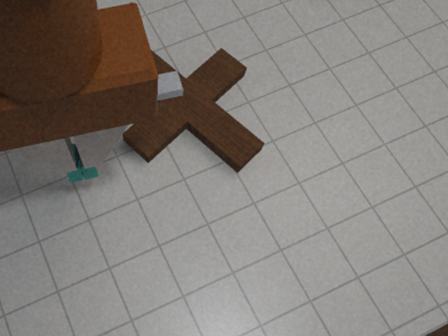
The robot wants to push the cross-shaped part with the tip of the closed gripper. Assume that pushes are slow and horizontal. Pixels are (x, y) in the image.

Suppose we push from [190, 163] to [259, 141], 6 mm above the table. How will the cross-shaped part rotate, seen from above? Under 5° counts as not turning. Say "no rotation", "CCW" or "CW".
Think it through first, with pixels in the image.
In the image, it goes mostly right.
The center of mass is at [186, 103].
The push's line passes below the center of mass.
Pushing right, below the center of mass, turns it counterclockwise.
Answer: CCW
